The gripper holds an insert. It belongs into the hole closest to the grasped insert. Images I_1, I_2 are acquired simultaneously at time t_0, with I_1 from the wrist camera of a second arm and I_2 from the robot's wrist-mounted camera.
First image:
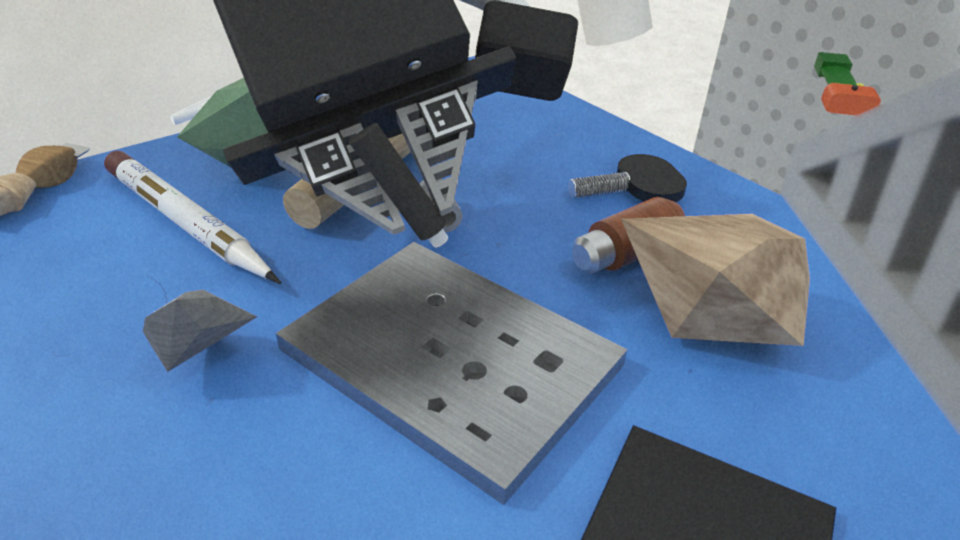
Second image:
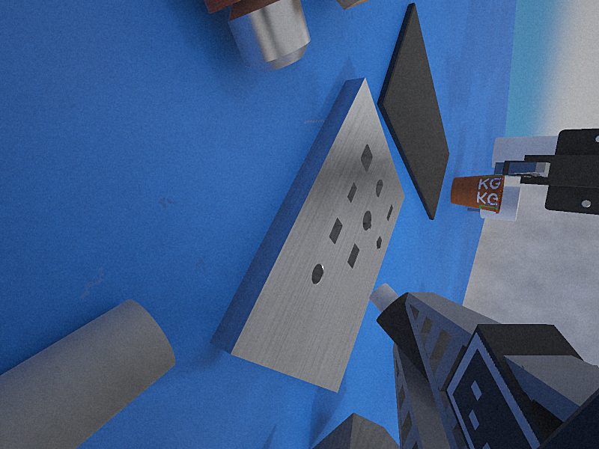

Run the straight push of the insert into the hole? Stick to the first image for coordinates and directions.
Not yet. Tilt the insert's rear end 32° right and 10° towards the camera, pivoting on its tip. Move the insert 2.3 mm left and 5.5 mm towards the camera. Then guide it straight in.
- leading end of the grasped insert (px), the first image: (441, 241)
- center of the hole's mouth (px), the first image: (435, 299)
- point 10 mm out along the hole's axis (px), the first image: (435, 279)
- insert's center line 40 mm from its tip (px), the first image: (378, 154)
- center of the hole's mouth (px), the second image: (317, 274)
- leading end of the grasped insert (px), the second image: (377, 290)
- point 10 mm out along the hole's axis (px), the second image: (343, 281)
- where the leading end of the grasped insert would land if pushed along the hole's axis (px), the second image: (308, 272)
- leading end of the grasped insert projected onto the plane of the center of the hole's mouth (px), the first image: (441, 290)
